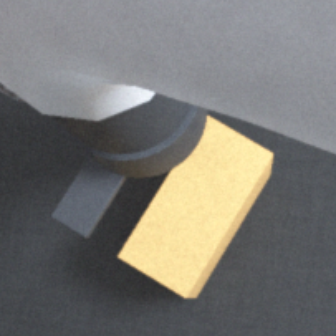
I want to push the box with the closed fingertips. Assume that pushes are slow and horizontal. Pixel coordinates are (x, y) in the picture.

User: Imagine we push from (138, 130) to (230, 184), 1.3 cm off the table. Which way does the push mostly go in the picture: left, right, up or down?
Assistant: right

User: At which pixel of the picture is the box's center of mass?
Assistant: (200, 212)

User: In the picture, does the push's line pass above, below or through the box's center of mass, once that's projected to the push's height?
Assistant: Above it

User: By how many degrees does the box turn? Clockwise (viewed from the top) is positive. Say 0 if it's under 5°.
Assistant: 21
